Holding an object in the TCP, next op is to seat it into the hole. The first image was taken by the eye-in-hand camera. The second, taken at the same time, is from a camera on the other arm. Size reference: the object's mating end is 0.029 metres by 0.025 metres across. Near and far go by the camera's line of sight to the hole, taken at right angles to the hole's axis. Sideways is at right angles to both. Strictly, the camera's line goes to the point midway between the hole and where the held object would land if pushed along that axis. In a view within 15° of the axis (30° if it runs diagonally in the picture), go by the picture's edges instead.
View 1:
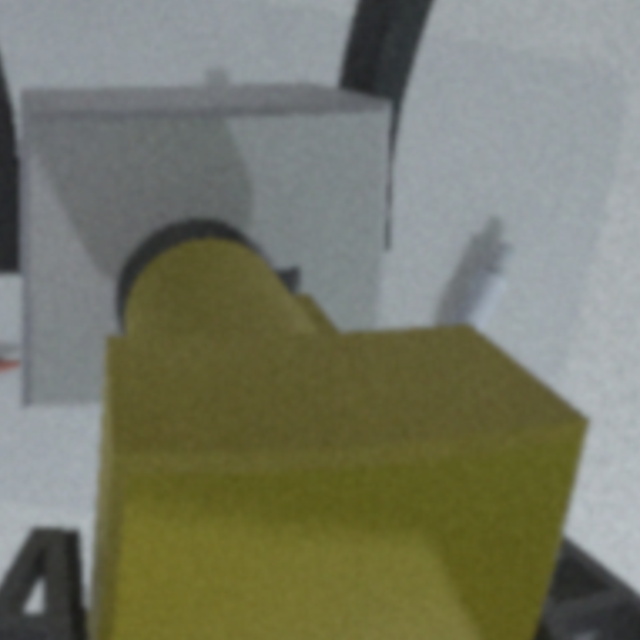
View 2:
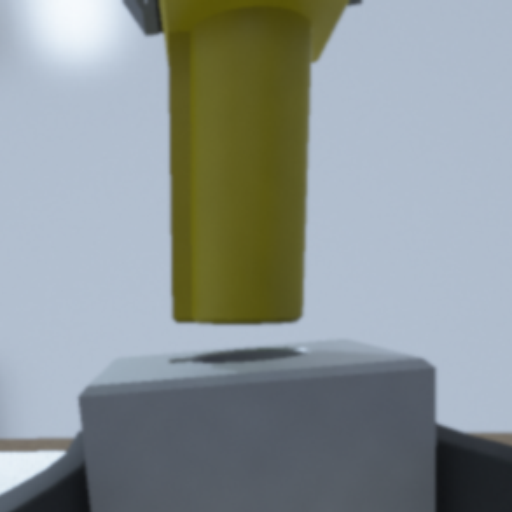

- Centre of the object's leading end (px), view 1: (204, 312)
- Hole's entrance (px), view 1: (195, 297)
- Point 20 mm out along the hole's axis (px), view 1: (221, 339)
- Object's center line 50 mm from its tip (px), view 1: (261, 456)
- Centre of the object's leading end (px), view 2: (245, 322)
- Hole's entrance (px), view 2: (247, 354)
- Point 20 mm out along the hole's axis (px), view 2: (242, 264)
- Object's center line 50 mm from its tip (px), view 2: (248, 77)
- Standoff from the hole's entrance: 7.3 mm
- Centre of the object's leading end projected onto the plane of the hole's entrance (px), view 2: (247, 354)
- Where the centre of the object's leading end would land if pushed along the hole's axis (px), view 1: (195, 298)
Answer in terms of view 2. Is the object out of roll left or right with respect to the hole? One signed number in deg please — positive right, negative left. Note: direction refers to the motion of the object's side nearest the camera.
-1.7
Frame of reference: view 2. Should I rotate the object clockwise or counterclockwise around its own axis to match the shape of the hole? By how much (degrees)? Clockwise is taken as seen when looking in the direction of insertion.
Counterclockwise, 1.7°
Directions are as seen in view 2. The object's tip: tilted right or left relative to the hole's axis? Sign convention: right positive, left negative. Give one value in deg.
-4.0
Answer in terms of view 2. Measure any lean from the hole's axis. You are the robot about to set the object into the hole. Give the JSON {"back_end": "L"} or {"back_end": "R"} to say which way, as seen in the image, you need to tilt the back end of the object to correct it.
{"back_end": "L"}
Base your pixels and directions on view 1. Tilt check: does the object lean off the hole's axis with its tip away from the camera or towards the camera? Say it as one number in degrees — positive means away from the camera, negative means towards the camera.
2.4
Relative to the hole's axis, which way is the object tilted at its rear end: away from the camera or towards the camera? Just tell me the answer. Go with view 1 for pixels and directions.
Towards
